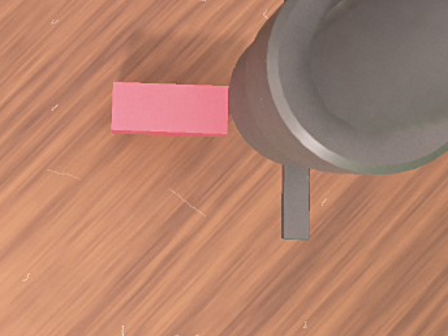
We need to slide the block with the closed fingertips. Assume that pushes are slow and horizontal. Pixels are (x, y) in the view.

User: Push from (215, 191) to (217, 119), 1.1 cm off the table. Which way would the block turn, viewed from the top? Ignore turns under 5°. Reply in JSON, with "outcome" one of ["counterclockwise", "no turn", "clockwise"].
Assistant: {"outcome": "counterclockwise"}
